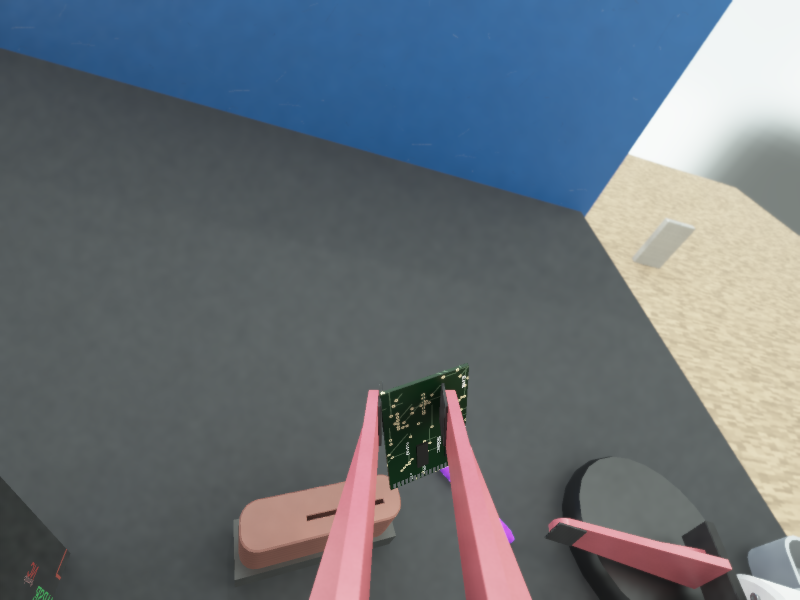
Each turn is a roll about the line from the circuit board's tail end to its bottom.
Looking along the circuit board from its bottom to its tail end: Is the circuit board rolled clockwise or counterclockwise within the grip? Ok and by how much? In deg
clockwise, 23°
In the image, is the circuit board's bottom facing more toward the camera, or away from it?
away
